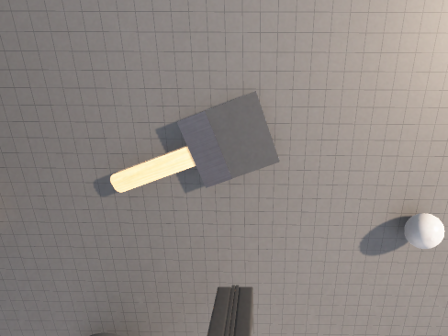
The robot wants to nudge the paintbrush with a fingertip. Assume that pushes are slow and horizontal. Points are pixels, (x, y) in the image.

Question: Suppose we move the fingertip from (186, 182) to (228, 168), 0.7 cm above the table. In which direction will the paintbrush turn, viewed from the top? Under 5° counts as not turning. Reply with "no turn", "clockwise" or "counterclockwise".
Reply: counterclockwise
